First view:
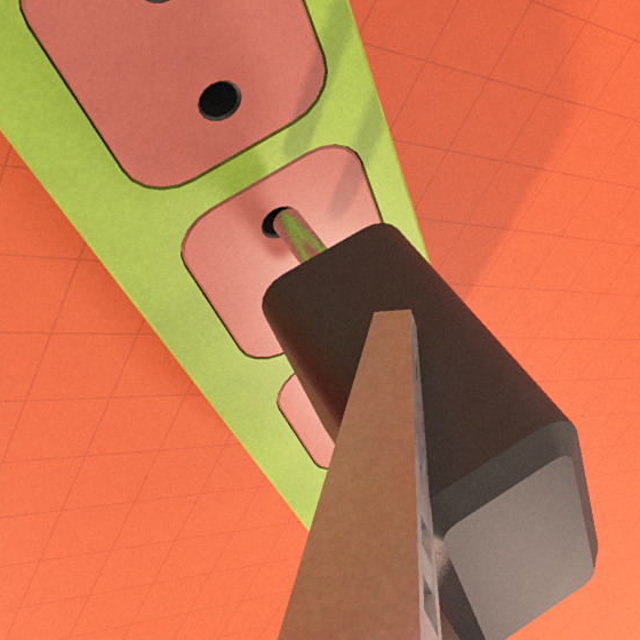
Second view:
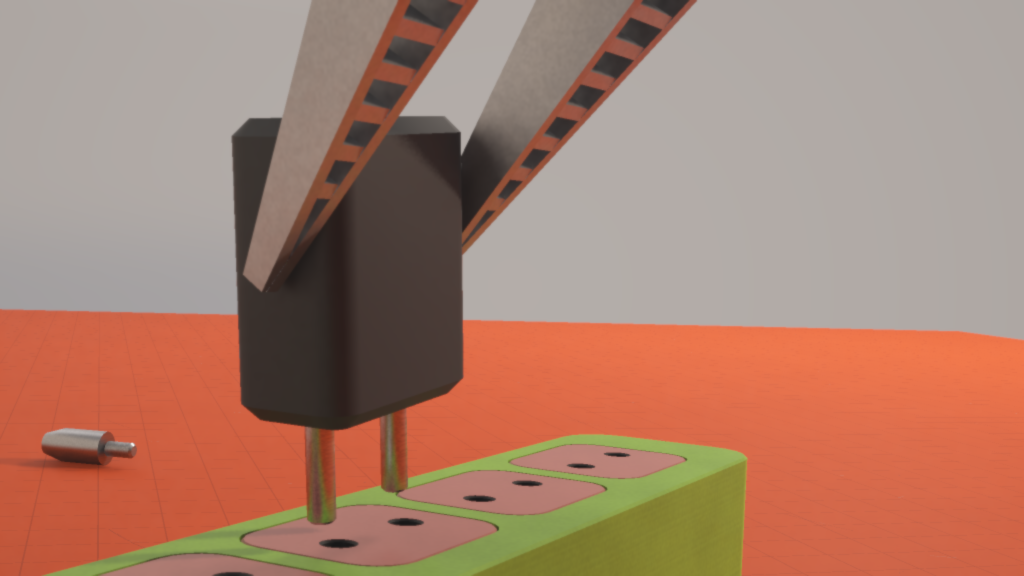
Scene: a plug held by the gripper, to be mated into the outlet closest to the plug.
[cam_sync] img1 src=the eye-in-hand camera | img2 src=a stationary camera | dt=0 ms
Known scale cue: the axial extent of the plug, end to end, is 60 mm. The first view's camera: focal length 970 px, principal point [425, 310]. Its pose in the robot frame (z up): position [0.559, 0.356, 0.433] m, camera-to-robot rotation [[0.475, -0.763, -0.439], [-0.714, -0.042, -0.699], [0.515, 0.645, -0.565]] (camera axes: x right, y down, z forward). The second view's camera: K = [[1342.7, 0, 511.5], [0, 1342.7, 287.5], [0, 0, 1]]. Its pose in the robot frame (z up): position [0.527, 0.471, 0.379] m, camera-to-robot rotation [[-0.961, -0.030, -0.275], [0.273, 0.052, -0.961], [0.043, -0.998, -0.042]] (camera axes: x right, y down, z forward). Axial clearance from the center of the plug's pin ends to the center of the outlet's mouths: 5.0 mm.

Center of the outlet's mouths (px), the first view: [298, 260]
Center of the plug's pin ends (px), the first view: [306, 264]
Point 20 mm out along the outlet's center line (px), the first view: [358, 344]
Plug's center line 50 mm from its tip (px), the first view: [480, 497]
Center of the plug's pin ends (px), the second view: [359, 505]
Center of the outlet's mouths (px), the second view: [373, 532]
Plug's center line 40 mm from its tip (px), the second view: [353, 248]
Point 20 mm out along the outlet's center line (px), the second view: [378, 406]
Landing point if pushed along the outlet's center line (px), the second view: [358, 536]
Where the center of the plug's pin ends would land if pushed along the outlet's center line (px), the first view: [292, 244]
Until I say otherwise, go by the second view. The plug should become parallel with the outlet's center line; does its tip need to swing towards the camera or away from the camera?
Towards
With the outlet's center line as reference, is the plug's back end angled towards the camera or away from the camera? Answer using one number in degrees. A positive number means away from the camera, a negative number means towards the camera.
-5
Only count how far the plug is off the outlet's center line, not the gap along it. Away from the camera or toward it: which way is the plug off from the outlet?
toward
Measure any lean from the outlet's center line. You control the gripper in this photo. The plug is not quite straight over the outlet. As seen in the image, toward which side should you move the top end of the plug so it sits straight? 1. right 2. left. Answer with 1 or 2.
1
